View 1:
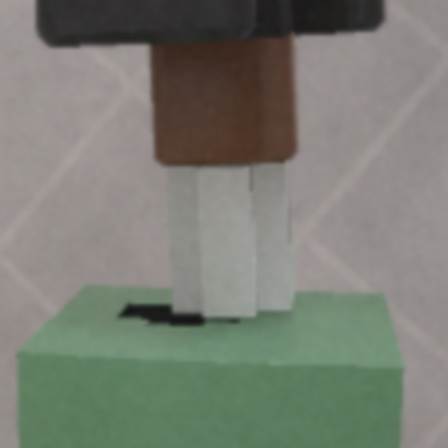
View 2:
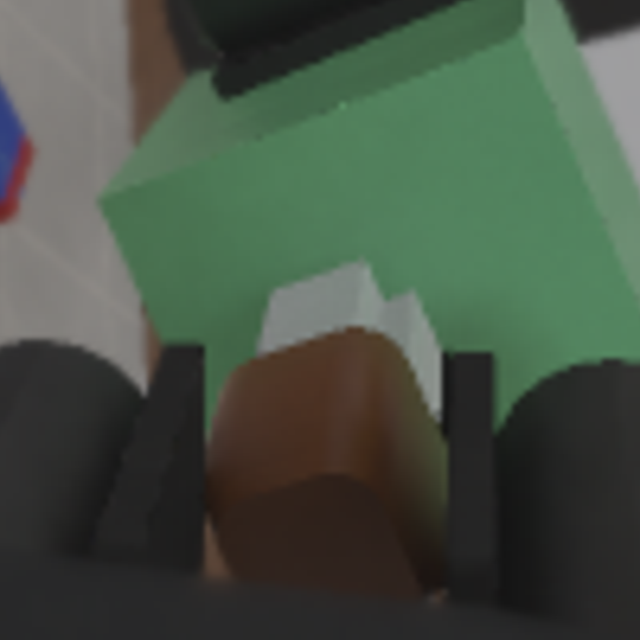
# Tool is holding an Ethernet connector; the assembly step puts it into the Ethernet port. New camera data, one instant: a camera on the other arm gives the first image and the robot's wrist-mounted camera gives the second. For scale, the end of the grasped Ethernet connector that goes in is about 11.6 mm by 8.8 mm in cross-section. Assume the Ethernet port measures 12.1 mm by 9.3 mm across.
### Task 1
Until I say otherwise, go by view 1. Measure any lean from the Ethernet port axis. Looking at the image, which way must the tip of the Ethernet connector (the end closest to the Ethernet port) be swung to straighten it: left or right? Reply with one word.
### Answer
left
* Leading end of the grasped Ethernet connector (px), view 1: [235, 306]
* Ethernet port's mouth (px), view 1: [181, 312]
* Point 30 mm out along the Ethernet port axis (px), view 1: [184, 15]
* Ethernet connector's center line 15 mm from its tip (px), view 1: [228, 158]
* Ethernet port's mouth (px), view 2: [386, 412]
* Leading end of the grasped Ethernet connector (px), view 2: [351, 348]
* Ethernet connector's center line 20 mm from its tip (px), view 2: [333, 472]
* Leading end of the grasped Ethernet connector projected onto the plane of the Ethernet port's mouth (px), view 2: [352, 344]
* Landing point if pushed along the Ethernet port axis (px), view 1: [235, 314]
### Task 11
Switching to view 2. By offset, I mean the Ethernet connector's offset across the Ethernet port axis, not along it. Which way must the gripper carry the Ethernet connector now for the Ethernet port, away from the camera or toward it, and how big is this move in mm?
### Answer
Away from the camera, 4.3 mm.
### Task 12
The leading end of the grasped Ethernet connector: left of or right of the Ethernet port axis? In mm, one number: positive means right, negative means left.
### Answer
-3.4
